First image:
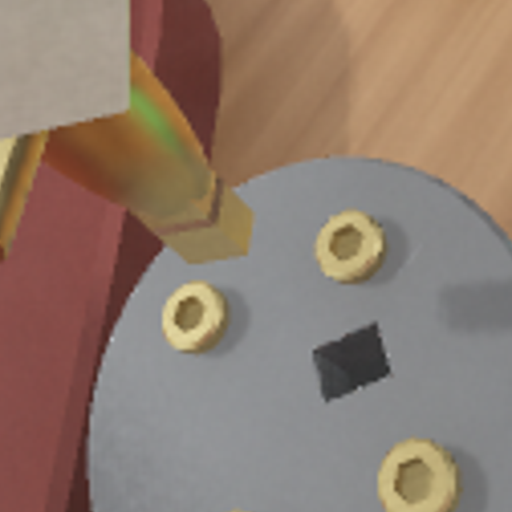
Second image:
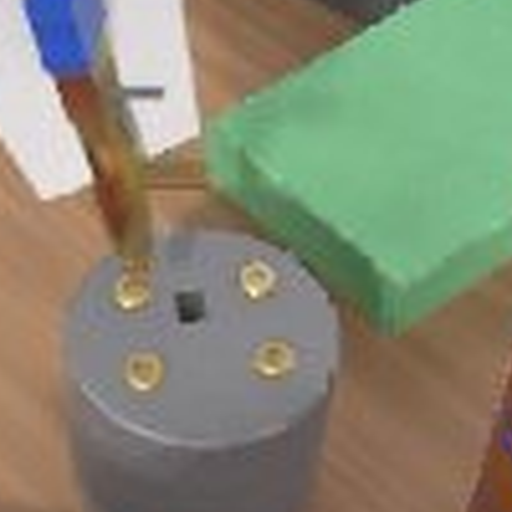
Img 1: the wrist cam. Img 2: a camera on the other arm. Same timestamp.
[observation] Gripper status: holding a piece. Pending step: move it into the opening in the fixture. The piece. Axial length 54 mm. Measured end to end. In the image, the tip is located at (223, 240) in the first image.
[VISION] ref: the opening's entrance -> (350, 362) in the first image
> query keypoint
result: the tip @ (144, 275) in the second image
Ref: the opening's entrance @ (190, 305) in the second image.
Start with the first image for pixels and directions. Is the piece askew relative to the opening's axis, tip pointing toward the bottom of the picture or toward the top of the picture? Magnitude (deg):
down, 10°

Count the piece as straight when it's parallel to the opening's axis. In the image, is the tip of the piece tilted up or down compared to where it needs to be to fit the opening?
down

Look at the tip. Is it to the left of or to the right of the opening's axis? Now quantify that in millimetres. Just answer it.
left, 5 mm

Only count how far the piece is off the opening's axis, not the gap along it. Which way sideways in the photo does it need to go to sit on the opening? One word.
right

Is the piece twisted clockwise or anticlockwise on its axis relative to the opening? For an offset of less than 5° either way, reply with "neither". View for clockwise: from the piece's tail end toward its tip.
clockwise

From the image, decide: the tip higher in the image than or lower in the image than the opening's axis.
higher

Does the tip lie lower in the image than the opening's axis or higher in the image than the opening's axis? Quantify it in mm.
higher, 6 mm

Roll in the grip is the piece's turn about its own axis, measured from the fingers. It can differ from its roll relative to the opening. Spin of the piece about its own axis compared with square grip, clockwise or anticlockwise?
clockwise

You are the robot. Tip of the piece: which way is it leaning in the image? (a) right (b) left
a

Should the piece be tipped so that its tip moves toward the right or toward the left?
Its tip should move toward the left.
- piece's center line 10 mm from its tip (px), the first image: (142, 163)
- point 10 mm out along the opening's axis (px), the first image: (290, 322)
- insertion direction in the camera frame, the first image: [0.43, 0.51, 0.74]
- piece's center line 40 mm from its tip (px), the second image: (82, 64)
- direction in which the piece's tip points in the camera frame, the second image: [0.25, 0.61, 0.76]
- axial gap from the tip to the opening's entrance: 11 mm
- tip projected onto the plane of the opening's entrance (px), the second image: (143, 326)
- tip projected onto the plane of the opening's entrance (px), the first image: (293, 289)

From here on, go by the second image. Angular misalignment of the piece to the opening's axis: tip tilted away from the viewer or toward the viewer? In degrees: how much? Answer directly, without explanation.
away, 2°
